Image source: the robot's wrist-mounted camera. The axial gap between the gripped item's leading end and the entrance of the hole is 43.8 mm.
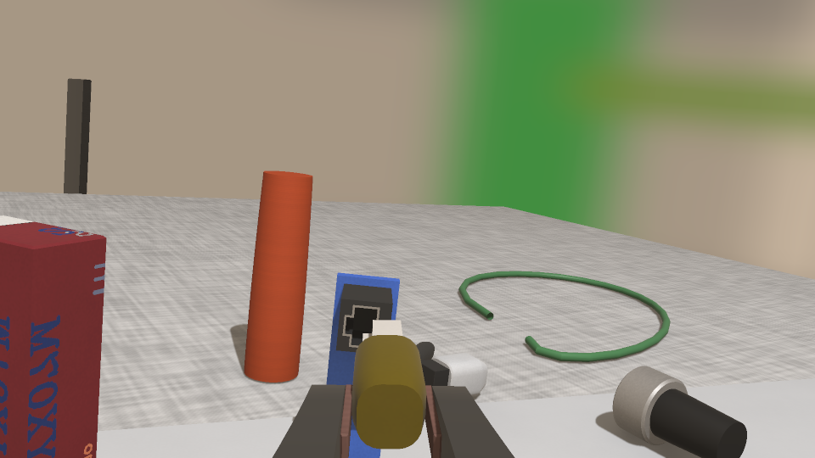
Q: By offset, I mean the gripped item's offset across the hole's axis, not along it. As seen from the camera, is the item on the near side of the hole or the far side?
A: near
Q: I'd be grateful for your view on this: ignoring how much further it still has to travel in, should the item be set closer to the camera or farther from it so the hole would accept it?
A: farther
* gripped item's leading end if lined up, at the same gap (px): [361, 382]
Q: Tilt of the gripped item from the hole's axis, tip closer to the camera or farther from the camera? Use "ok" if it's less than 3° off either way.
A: ok
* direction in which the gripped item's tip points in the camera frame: [-0.03, -0.15, 0.99]
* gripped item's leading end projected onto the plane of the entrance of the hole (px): [383, 296]
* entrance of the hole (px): [364, 327]
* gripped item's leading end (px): [386, 343]
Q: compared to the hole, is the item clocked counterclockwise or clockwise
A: counterclockwise
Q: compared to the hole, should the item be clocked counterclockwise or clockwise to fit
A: clockwise
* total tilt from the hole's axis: 0.0°
